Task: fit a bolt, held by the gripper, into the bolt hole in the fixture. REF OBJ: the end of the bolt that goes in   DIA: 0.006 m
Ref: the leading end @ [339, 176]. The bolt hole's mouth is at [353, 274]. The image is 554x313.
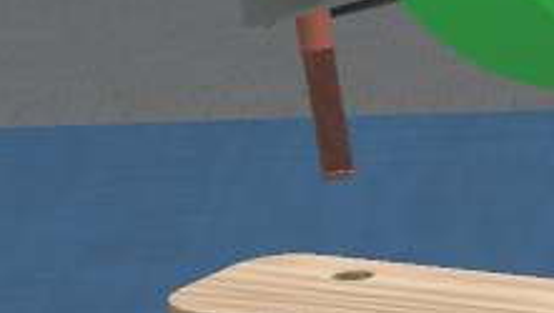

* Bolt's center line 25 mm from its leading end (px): [314, 31]
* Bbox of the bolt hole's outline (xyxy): [332, 268, 373, 279]
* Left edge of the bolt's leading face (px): [321, 179]
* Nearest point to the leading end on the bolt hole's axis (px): [348, 176]
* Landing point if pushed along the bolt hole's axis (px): [343, 274]
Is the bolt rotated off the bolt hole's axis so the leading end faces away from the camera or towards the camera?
Towards
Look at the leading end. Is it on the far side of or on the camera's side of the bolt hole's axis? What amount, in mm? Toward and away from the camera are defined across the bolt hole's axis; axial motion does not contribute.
Far side, 0.5 mm
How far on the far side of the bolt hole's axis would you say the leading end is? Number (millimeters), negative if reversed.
0.5
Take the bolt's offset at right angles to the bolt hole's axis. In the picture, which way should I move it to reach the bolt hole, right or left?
right
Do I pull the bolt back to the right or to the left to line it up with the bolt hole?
right
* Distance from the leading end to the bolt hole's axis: 1.6 mm
